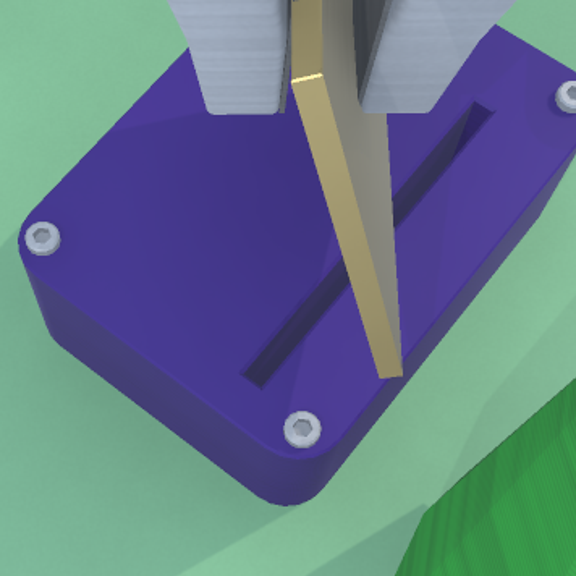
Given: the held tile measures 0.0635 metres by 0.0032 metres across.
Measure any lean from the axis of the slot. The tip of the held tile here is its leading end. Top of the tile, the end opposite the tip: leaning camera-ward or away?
Away
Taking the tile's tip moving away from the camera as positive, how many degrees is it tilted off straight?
-8°
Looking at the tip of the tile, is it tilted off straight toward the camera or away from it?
Toward
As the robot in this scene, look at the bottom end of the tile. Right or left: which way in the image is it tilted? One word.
right
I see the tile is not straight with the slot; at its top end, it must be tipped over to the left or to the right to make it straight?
It must be tipped to the right.
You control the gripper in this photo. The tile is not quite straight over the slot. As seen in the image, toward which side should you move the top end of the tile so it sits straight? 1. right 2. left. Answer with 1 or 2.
1
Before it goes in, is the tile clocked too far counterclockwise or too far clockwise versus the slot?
counterclockwise
